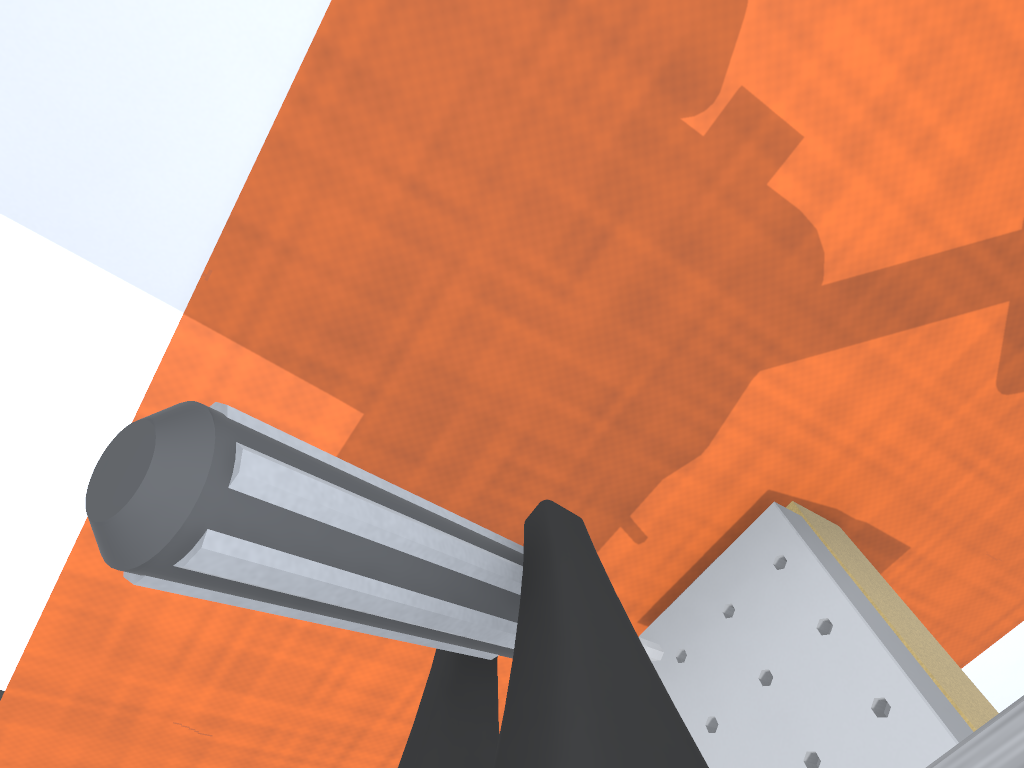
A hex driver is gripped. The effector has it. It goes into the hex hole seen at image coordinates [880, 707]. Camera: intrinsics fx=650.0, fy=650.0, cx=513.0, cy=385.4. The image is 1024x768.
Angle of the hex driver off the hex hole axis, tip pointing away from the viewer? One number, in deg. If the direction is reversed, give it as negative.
+26
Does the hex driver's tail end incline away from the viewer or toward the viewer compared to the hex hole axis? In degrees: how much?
toward, 26°
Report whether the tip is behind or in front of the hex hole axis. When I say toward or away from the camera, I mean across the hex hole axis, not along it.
behind
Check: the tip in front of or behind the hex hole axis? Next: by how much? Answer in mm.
behind, 30.2 mm
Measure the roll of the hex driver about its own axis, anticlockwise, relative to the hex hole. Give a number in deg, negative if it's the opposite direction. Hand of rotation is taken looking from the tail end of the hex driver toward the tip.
+1
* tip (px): (656, 652)
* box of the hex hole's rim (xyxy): [871, 697, 890, 717]
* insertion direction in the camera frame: [0.81, 0.42, 0.41]
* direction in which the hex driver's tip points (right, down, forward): [0.52, 0.43, 0.74]
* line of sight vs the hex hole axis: 31°
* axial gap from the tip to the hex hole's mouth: 30.8 mm
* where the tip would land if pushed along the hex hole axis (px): (751, 686)
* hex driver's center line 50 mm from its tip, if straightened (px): (458, 584)
